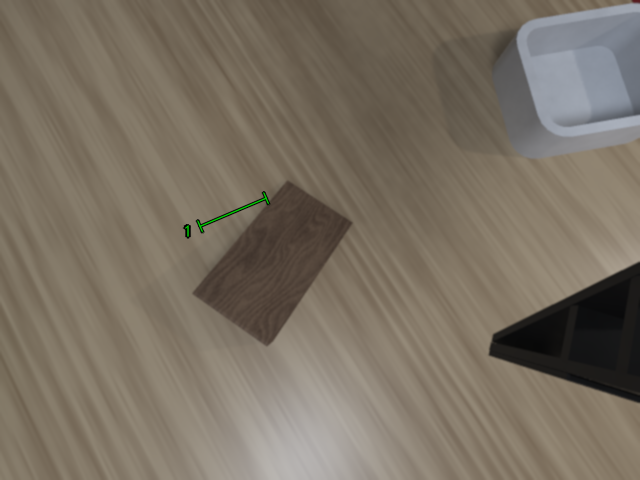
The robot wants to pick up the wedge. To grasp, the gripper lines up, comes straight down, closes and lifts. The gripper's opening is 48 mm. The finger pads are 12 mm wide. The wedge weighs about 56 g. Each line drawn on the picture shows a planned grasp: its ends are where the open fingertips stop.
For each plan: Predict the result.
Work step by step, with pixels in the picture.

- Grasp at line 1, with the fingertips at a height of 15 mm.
Open fingertips: (200, 226) and (266, 198)
Way in: clear.
Between the pads: nothing. They close 5 mm short of it.
Answer: The fingers miss it, and close on air.
